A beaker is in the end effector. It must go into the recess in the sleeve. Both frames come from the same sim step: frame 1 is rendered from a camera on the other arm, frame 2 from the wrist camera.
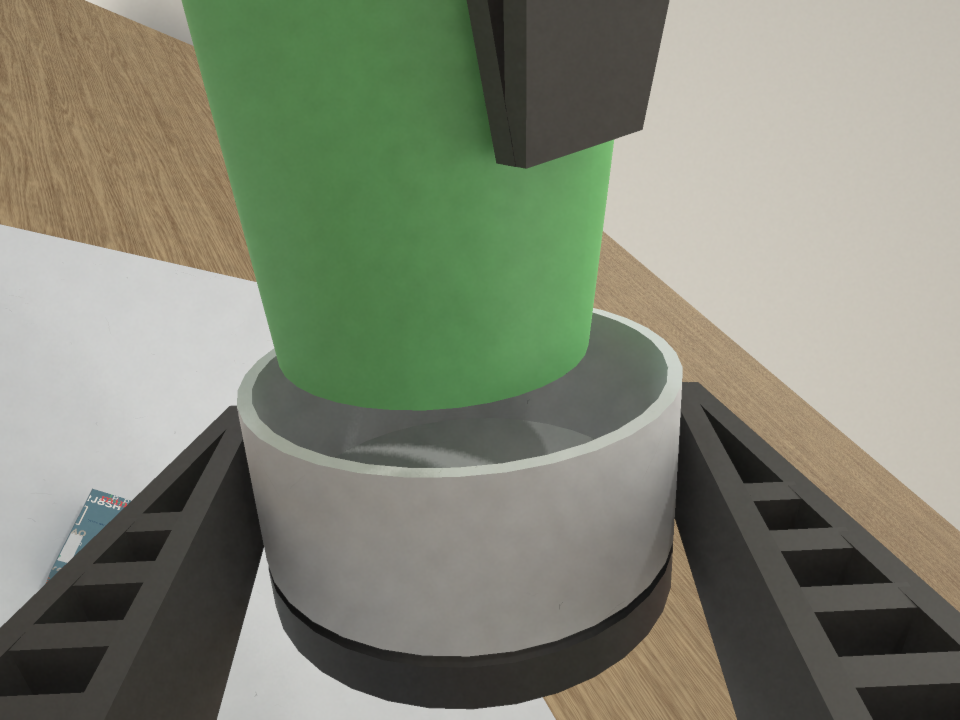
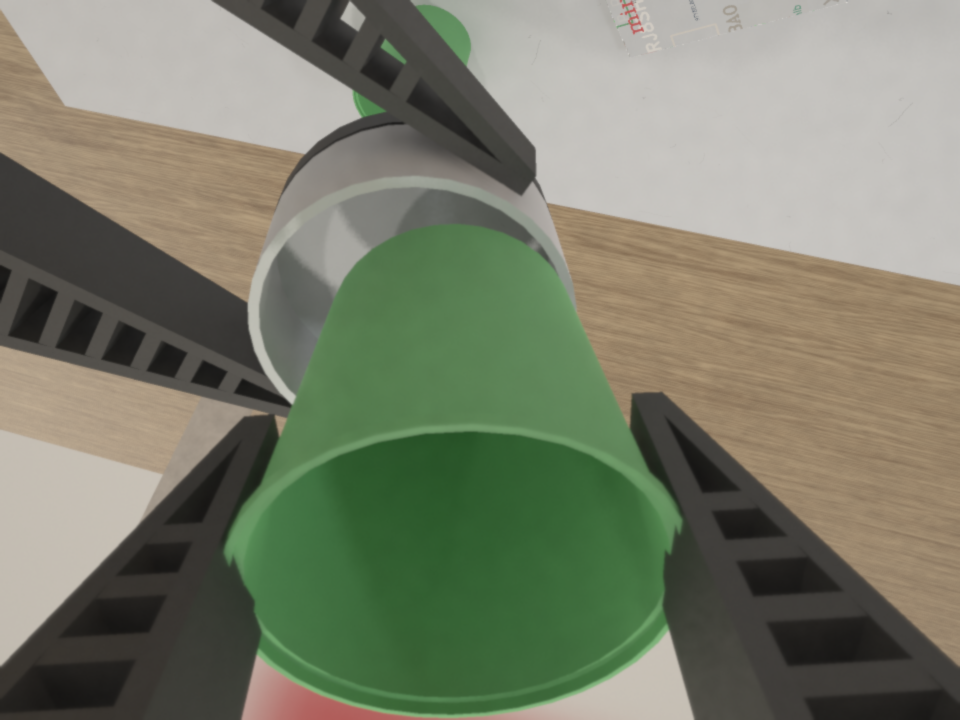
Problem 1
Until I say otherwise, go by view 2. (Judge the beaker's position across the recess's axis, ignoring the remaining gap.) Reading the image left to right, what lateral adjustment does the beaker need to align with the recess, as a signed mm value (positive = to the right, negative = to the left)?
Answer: -7.4 mm

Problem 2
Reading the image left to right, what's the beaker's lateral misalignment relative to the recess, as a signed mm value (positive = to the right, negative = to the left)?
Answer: +7.4 mm
